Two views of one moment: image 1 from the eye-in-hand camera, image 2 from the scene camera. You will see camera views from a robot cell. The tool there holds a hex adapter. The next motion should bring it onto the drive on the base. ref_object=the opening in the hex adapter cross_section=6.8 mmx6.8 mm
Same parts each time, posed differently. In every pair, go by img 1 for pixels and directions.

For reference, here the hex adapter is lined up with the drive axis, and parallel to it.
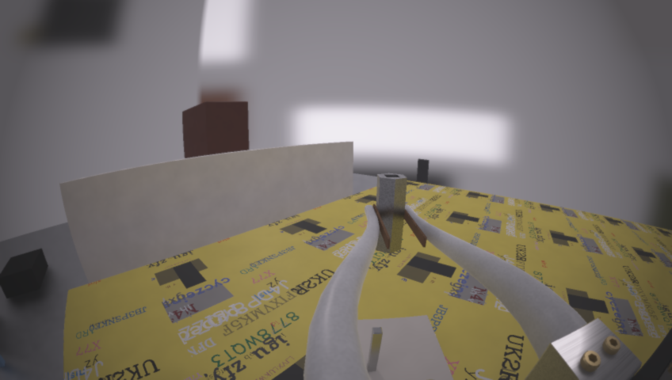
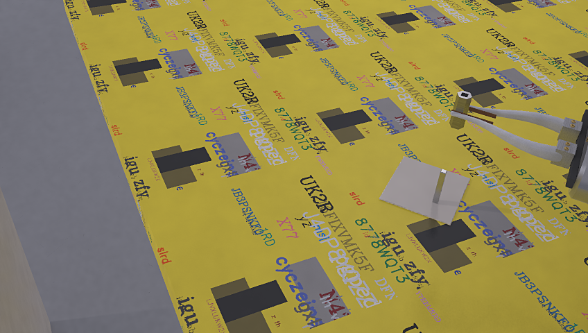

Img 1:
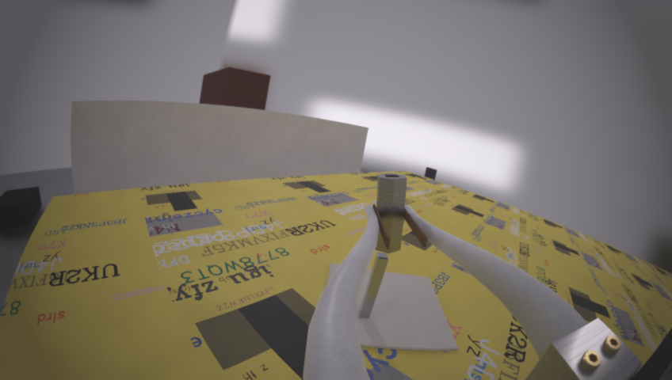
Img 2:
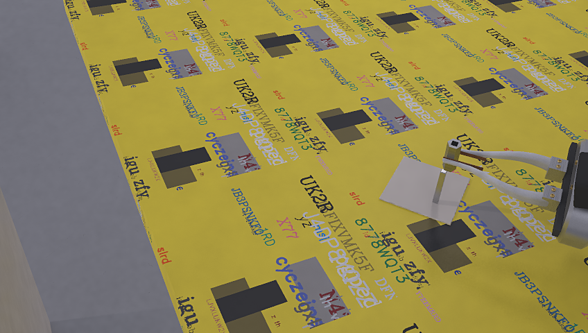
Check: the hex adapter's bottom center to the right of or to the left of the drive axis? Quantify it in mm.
1 mm right

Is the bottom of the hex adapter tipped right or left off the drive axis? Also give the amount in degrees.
10 degrees right

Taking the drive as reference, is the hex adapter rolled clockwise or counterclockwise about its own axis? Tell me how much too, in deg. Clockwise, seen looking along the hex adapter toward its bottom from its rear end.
0 degrees

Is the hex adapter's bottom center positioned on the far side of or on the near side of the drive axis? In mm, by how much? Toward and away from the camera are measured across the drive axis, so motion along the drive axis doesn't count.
4 mm to the near side
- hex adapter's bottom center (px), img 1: [387, 247]
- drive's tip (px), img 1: [382, 255]

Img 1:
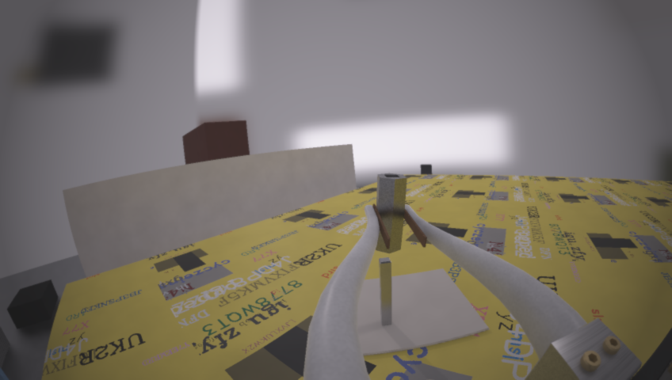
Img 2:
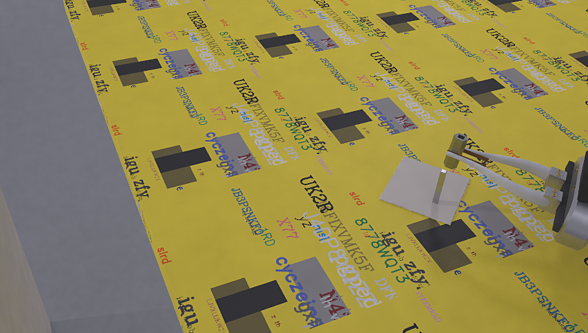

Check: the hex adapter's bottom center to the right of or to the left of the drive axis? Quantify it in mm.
1 mm right

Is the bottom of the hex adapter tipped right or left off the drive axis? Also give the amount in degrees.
7 degrees left

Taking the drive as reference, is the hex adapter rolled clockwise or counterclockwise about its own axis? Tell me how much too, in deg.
1 degree clockwise

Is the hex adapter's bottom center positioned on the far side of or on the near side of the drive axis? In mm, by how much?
4 mm to the near side
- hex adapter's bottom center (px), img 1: [387, 247]
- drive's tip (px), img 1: [384, 259]
